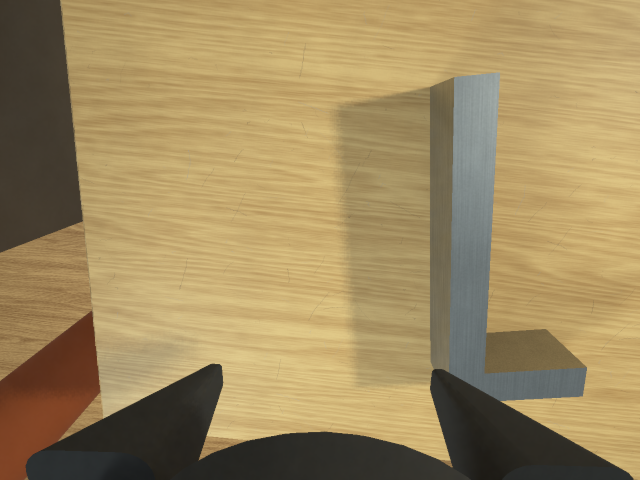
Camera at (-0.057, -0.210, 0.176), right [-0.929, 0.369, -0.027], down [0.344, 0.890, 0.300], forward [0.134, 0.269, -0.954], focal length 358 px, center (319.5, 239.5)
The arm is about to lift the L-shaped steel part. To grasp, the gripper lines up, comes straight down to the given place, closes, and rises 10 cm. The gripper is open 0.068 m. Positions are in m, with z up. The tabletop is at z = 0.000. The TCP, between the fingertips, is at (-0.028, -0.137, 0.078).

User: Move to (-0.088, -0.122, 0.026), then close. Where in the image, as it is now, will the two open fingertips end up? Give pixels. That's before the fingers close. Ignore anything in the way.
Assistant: (388, 287) and (540, 290)

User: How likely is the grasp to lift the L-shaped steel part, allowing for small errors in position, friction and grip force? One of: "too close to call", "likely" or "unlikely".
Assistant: likely

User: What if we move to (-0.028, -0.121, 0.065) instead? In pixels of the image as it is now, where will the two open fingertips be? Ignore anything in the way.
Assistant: (251, 387) and (434, 392)

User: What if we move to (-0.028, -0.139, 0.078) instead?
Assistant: (220, 369) and (429, 375)

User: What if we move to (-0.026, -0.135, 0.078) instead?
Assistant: (220, 381) and (426, 386)

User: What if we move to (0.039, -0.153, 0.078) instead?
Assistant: (27, 395) and (224, 400)
